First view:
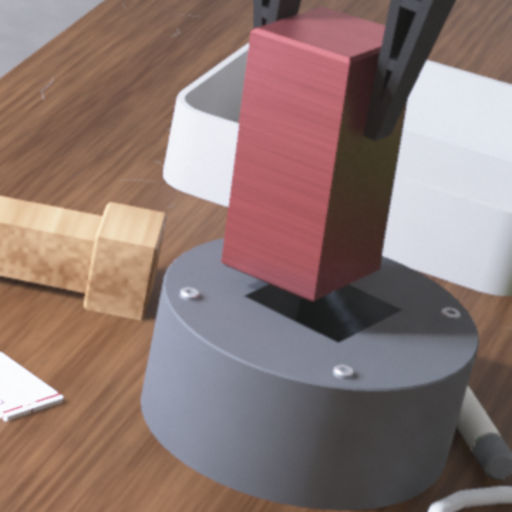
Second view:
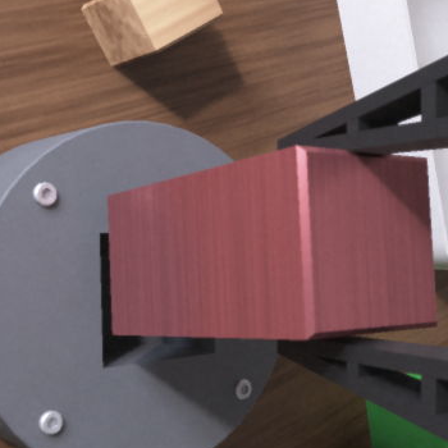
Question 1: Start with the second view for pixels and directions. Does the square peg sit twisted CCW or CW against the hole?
It sits twisted 2° CW.

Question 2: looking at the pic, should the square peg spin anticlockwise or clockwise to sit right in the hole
anticlockwise

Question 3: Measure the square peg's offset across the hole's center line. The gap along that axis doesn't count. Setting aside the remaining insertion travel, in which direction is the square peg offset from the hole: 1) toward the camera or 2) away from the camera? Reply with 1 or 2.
1

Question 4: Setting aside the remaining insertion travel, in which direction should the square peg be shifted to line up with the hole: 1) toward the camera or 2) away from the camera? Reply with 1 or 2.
2

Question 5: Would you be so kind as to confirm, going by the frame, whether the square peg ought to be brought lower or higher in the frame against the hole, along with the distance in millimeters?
Lower, 8.9 mm

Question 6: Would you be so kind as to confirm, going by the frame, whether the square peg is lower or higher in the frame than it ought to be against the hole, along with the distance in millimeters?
Higher, 8.9 mm

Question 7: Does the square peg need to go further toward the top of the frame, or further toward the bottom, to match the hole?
Further toward the bottom

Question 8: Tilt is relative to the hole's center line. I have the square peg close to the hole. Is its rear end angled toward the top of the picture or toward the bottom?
Top

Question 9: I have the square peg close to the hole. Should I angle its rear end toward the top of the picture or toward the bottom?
Bottom

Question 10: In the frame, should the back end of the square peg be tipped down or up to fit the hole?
down
